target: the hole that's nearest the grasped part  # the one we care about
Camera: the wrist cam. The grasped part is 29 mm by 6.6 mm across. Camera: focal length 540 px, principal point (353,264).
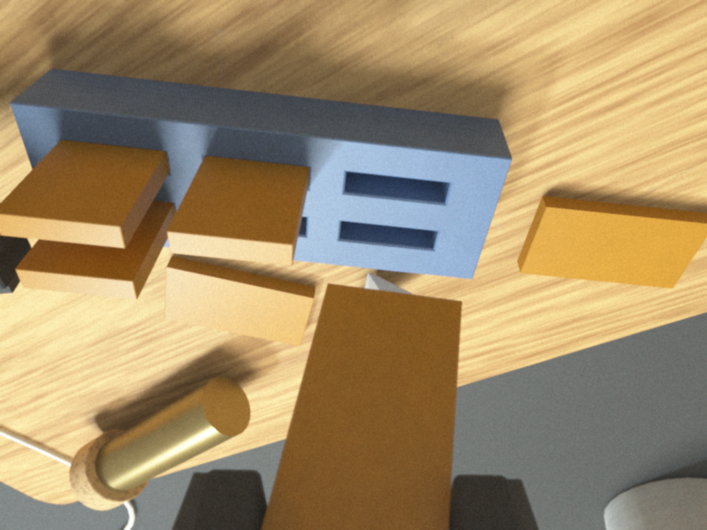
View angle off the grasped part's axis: 53.2°
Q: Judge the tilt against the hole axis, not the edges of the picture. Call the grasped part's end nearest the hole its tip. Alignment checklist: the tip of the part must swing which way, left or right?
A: left
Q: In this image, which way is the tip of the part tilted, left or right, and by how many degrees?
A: Right, 8.1 degrees
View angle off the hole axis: 32.8°
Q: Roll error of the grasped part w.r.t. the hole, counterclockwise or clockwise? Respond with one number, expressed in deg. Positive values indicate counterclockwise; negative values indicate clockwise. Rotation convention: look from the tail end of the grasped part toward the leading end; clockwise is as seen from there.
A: +5.4
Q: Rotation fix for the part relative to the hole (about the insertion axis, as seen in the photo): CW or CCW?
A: CW
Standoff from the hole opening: 45.5 mm
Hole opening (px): (396,188)
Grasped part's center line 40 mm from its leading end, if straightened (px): (395,473)
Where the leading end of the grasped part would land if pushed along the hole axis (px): (391,187)
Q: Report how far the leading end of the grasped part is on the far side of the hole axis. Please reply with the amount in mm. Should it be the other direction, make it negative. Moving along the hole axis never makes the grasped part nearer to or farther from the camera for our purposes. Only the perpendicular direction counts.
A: -0.5
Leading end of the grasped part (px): (393,300)
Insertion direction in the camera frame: [0.05, -0.65, 0.76]
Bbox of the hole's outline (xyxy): [343, 172, 450, 204]
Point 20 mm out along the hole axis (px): (397,231)
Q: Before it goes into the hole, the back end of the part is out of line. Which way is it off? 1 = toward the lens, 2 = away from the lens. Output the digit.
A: 2
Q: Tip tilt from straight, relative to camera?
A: 8.1° toward the camera.
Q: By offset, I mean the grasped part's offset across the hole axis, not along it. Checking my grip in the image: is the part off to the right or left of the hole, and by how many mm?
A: Left, 1.4 mm
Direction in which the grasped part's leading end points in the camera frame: [0.18, -0.75, 0.64]
